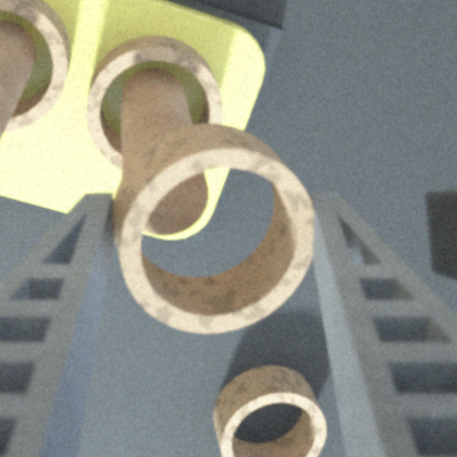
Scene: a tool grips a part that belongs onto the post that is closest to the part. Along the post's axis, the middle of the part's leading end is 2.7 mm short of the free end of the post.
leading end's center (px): (203, 210)
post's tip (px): (165, 195)
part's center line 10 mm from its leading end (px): (215, 233)
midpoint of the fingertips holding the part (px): (211, 212)
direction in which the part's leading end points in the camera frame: [-0.22, -0.25, 0.94]
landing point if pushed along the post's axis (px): (202, 204)
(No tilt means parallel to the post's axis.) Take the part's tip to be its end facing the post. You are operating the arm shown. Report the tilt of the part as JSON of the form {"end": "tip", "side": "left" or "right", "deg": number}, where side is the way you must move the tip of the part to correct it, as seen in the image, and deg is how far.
{"end": "tip", "side": "right", "deg": 7}
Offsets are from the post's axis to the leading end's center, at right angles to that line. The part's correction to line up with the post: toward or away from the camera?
Toward
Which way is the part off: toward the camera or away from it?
Away from the camera, 3.2 mm.
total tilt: 7°
